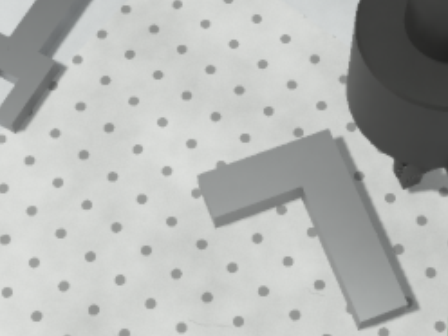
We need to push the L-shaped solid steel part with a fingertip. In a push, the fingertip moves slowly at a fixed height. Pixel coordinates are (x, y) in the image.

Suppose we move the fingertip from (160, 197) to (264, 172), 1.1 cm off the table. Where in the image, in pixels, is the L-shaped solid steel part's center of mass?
(313, 214)

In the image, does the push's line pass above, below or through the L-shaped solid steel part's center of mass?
Above it

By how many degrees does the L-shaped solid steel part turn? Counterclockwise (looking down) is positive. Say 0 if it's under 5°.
-15
